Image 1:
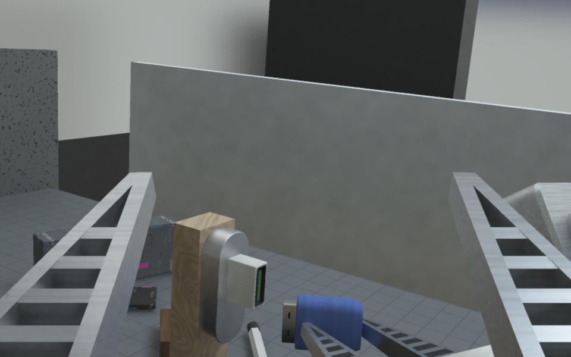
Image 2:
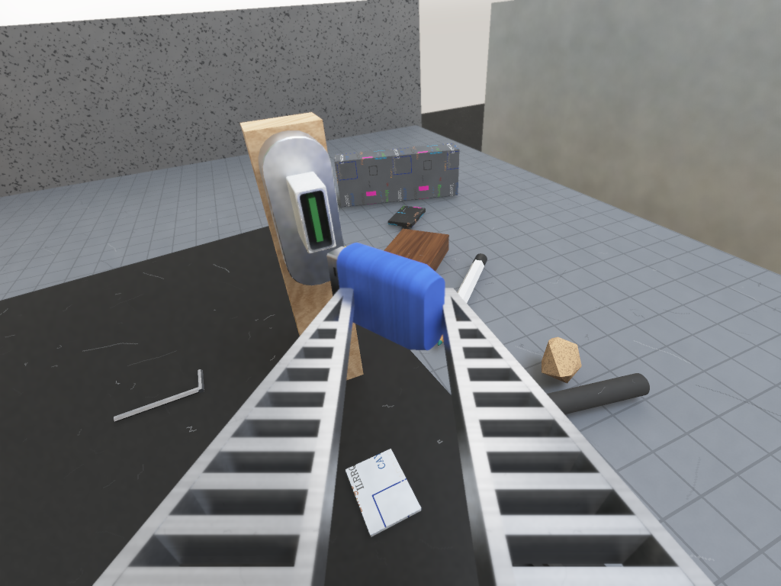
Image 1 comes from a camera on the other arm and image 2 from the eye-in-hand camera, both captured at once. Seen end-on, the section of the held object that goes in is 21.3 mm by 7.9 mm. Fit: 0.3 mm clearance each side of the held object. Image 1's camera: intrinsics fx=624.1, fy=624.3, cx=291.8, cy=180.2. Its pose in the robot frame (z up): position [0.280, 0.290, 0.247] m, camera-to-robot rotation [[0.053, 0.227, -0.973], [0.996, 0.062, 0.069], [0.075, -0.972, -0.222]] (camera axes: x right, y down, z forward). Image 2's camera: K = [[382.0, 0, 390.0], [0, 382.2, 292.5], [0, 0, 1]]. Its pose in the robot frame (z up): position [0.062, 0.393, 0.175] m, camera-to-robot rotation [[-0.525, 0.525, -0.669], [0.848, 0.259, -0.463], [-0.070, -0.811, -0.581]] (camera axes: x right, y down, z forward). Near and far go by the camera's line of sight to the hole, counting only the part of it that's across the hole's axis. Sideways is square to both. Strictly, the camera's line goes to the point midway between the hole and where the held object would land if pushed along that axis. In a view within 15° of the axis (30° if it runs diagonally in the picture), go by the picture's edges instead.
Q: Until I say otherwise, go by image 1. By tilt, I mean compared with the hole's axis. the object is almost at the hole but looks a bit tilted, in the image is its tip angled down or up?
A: its tip is angled down.

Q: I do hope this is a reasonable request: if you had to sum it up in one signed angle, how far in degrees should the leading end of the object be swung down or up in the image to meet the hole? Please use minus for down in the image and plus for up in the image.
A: +14°

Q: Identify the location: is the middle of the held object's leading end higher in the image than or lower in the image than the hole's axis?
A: Lower

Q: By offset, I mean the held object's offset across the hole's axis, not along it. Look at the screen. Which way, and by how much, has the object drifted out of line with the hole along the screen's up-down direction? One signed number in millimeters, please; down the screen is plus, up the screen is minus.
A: +13.2 mm

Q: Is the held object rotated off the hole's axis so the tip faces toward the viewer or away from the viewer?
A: Toward

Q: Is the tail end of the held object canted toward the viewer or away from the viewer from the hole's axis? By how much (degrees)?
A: Away, 25°

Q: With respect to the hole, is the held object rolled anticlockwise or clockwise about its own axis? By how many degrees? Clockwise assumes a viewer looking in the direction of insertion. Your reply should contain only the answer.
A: Clockwise, 4°

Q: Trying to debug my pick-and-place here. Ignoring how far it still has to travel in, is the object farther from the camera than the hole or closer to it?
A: Farther
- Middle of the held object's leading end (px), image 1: (283, 320)
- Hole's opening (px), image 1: (260, 286)
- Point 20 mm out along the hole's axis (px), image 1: (291, 296)
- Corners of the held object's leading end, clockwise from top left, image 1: (284, 298), (282, 337), (281, 343), (283, 303)
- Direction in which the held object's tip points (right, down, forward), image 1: [-1.00, -0.06, 0.06]
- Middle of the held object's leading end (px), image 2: (338, 276)
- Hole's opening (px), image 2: (316, 221)
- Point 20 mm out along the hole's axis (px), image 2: (331, 244)
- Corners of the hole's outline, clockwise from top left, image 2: (298, 194), (322, 189), (332, 245), (310, 250)
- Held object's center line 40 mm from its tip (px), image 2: (431, 313)
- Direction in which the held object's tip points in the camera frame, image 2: [-0.77, -0.30, 0.56]
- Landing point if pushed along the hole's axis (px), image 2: (327, 257)
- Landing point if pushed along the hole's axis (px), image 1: (260, 312)
